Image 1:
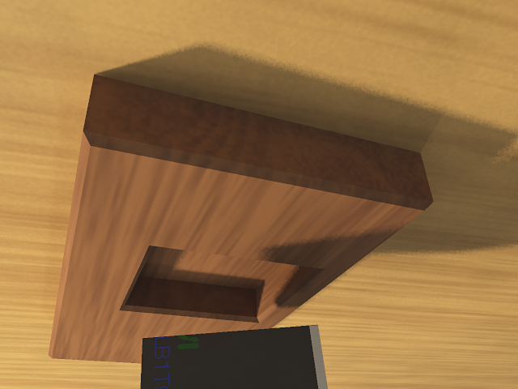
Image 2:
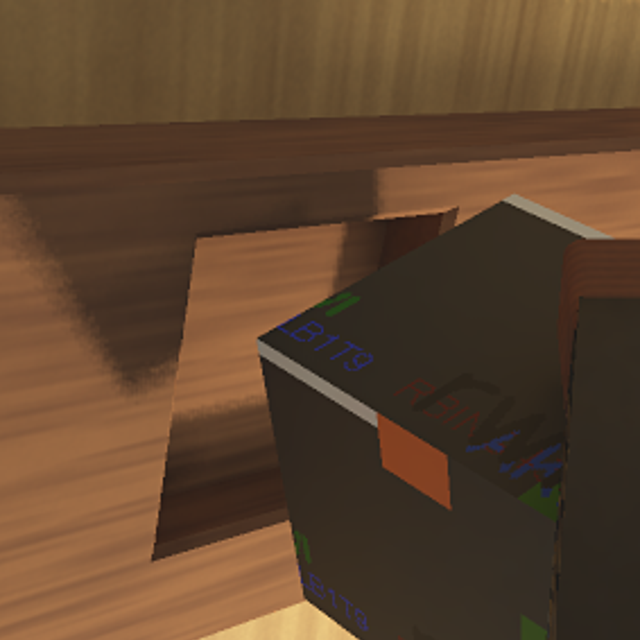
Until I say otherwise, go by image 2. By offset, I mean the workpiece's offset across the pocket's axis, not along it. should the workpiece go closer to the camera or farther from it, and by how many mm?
farther from the camera, 2.3 mm
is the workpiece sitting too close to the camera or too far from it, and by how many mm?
too close to the camera, 2.3 mm
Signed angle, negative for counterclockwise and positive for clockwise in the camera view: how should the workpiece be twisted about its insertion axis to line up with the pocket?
20°
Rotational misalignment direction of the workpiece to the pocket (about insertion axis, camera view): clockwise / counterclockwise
counterclockwise
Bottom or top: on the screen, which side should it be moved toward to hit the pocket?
bottom
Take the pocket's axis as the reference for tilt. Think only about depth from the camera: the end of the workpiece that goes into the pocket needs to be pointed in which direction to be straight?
Toward the camera
